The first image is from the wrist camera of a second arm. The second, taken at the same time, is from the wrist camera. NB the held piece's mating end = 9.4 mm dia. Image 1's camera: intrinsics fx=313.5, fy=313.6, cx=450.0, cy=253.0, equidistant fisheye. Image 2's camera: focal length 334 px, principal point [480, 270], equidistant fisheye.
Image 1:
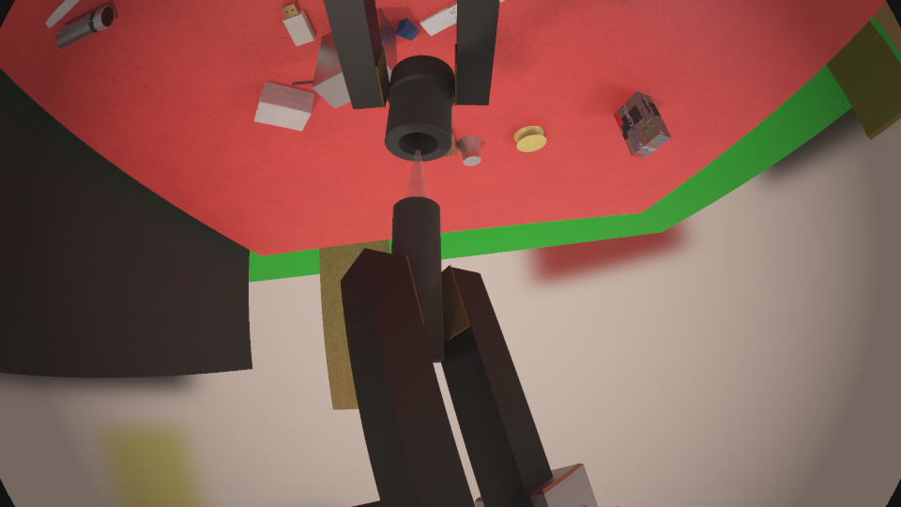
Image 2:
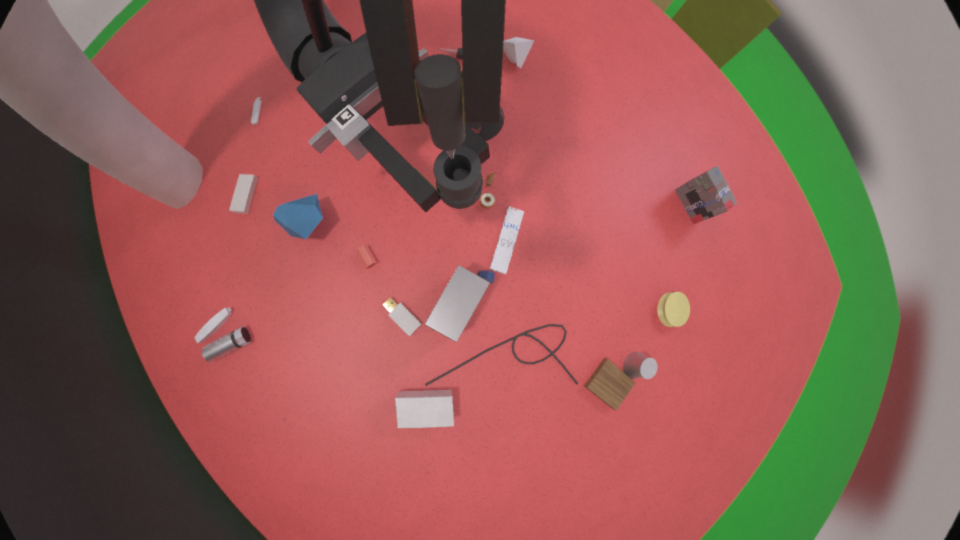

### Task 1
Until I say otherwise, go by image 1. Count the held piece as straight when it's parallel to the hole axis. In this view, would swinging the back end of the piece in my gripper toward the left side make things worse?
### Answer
No
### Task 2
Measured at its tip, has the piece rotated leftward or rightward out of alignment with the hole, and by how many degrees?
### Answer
Leftward, 2°
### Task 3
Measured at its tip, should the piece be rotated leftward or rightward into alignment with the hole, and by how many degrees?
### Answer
Rightward, 2°
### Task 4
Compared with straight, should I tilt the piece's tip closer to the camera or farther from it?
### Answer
Closer to the camera.
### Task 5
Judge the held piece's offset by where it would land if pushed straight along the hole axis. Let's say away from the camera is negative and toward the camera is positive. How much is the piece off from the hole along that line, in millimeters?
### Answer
+4.6 mm
